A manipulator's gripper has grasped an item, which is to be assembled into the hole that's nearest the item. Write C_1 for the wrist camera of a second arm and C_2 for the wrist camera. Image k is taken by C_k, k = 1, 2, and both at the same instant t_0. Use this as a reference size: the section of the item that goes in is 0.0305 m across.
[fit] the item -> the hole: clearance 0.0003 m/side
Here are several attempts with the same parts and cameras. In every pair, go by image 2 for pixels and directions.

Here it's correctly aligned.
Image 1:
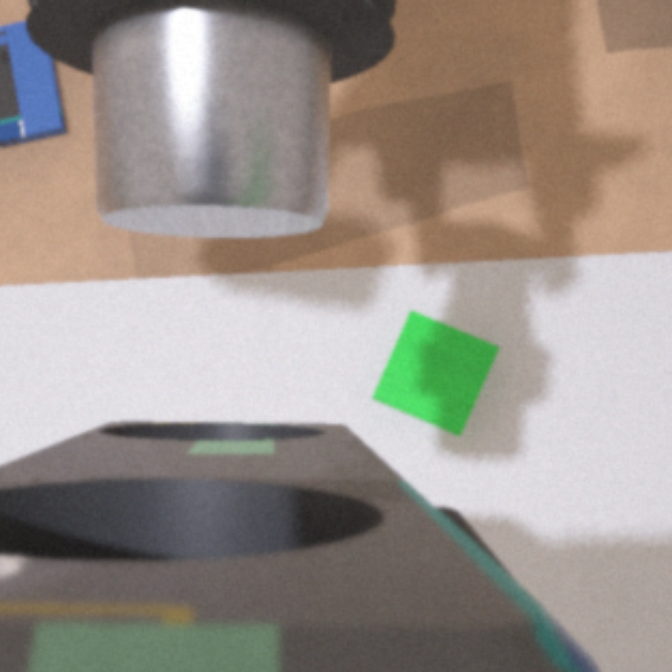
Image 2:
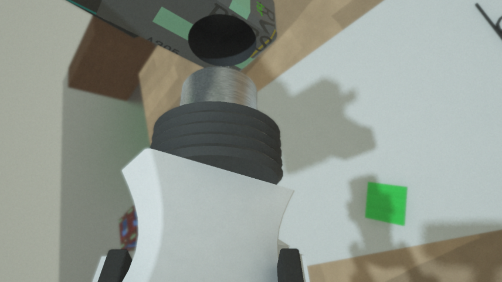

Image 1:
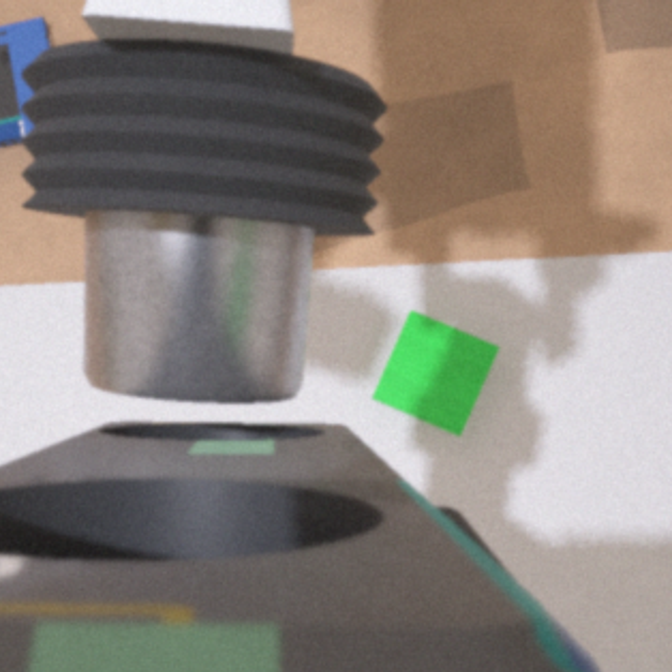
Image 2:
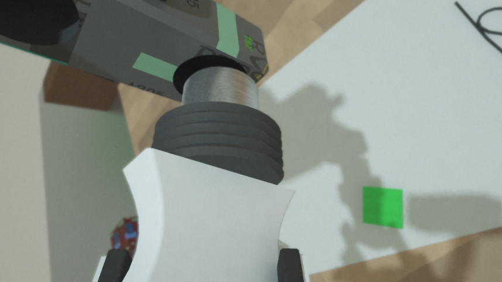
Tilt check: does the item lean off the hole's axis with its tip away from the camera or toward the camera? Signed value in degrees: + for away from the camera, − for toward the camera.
0

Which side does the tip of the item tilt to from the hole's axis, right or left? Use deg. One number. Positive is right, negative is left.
+6

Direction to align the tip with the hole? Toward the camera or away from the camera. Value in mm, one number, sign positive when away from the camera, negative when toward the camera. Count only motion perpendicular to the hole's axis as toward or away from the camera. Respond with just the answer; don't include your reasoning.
+0.5

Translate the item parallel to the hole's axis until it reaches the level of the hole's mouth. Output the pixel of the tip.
[220, 80]

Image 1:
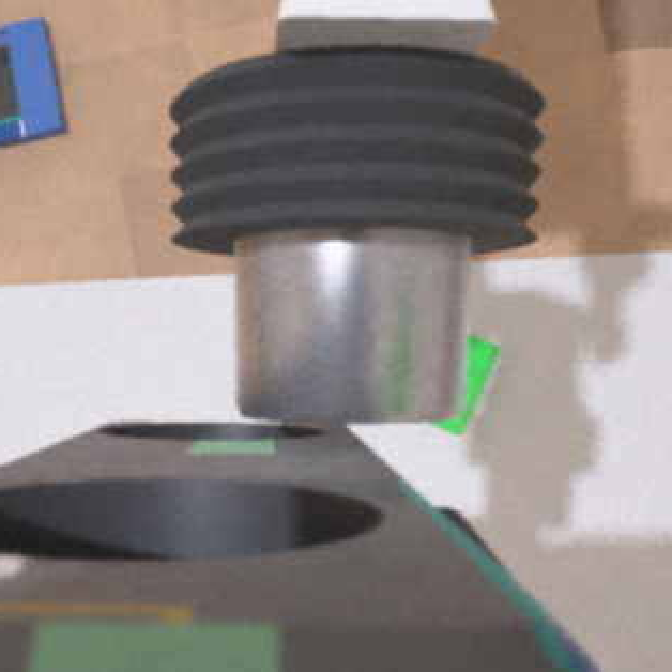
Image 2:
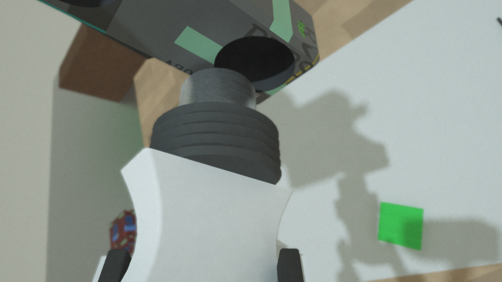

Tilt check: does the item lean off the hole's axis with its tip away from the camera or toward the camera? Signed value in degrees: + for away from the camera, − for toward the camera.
+1

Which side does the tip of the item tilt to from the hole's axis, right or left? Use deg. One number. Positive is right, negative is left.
0

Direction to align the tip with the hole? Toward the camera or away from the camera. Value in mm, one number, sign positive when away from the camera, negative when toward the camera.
-12.4

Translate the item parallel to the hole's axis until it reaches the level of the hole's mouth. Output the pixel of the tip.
[219, 87]

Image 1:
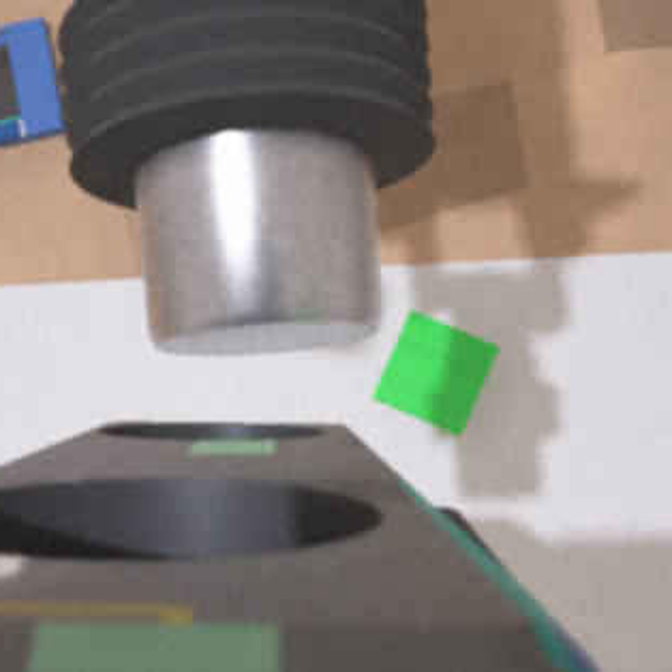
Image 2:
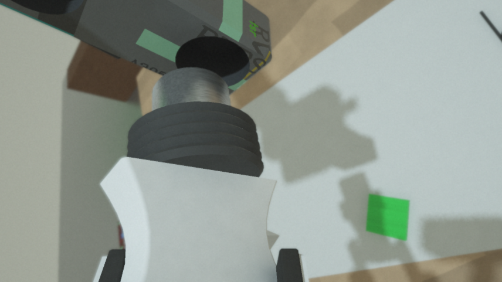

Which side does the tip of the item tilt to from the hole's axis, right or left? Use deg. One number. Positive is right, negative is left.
-8

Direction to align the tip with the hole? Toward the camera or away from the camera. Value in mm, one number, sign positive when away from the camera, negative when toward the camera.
-4.2

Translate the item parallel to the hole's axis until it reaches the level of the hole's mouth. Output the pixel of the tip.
[193, 69]
